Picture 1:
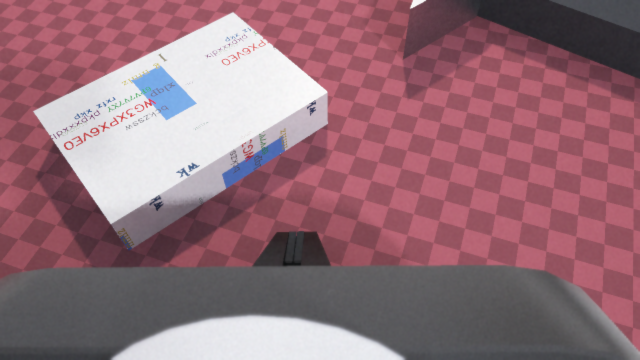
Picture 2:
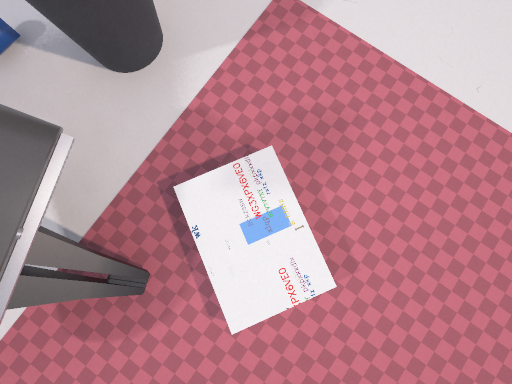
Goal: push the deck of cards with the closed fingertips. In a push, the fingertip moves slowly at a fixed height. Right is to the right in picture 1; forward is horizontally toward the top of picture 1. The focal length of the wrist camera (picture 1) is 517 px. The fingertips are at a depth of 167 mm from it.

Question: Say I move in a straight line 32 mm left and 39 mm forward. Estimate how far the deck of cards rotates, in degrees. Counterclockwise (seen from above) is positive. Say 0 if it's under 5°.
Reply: 0

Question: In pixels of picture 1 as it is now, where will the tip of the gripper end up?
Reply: (213, 146)
